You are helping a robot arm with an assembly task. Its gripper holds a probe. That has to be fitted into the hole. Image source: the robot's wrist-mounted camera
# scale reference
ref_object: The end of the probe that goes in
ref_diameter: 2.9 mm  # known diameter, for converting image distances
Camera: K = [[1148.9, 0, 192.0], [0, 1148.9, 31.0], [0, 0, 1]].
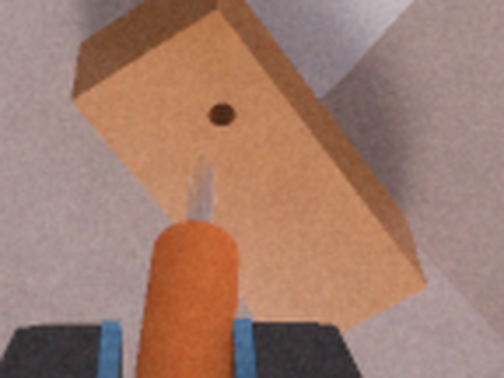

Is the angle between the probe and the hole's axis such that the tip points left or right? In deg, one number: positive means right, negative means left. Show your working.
Tip at (205, 151)
30 mm back along its center line: (186, 351)
If it were straight, that would be at (214, 334)
The difference has a component of 29.0 px left
At about 11.33 px/mm, that's 29.0 / 11.33 = 2.6 mm
Its back end leans asin(2.6 / 30) = 5° that way, so its tip points right
So: 5
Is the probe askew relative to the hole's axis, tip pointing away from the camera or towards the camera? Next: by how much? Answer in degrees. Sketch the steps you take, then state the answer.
If it were straight, the probe would be seen about 32° from end-on
It's seen about 36° from end-on
Its back end leans 36 - 32 = 4° away from the camera, so its tip points towards the camera
So: 4 degrees towards
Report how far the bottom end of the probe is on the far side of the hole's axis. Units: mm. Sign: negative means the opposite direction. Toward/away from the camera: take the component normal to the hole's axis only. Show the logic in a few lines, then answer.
Tip at (205, 151), hole at (222, 115)
Gap along the axis ≈ 8.7 mm
Pushed straight in, it lands at (203, 111)
Its miss has a component of 4.5 px towards the camera
Scale that way ≈ 7.32 px/mm
Offset = 4.5 / 7.32 = 0.6 mm
So: -0.6
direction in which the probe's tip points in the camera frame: [0.07, -0.50, 0.86]
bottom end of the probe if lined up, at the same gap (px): (225, 154)
